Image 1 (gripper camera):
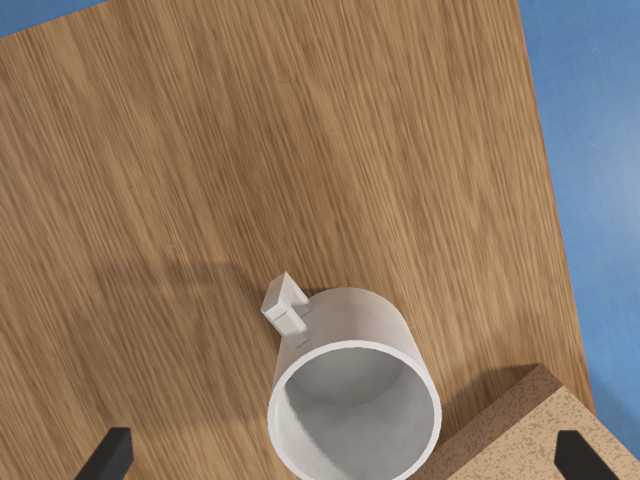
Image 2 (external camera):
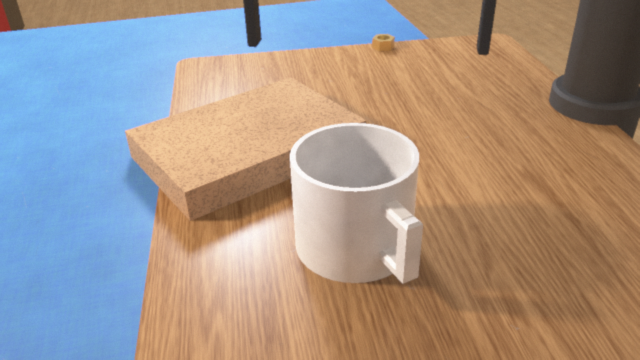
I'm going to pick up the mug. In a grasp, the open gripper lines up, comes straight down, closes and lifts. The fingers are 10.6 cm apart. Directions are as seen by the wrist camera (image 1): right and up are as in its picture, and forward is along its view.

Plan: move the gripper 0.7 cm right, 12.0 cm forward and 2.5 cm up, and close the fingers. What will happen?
A finger catches its edge, and pushes it aside.
